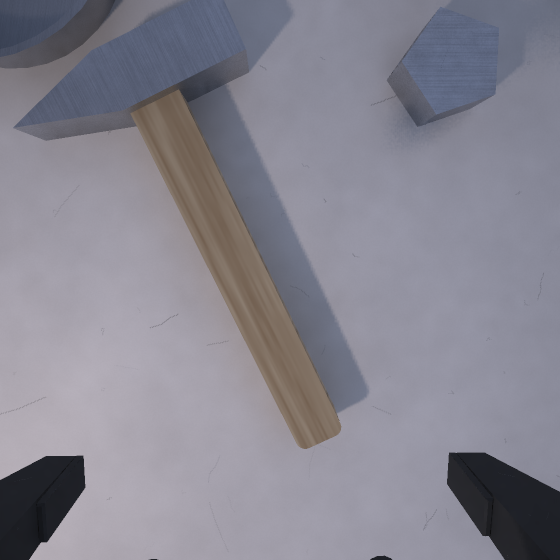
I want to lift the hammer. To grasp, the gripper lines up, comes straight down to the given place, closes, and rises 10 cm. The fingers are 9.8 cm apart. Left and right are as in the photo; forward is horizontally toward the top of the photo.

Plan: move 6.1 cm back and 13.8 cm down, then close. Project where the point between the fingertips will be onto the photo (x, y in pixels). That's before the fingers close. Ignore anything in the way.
(269, 430)

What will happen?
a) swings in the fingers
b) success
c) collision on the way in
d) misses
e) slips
e
